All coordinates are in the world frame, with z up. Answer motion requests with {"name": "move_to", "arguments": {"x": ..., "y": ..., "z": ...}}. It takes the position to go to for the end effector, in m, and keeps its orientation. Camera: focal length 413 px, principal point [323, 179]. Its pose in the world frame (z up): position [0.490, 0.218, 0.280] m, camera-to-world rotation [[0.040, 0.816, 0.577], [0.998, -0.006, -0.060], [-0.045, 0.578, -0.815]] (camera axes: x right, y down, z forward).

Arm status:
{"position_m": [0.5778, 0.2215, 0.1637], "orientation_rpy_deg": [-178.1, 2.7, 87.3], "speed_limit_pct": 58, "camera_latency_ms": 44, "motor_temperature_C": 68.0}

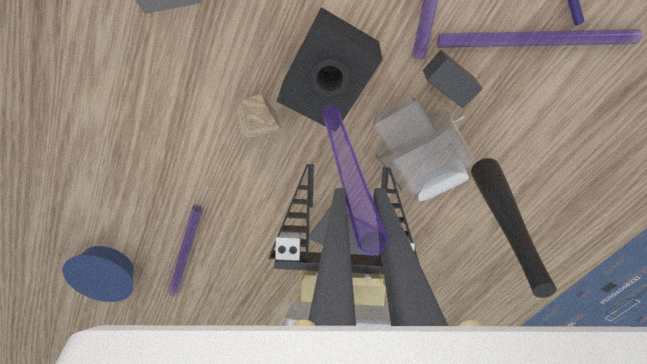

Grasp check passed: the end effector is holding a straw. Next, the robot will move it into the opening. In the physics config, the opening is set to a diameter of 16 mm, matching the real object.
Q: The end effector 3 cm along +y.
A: {"name": "move_to", "arguments": {"x": 0.5778, "y": 0.2515, "z": 0.1637}}
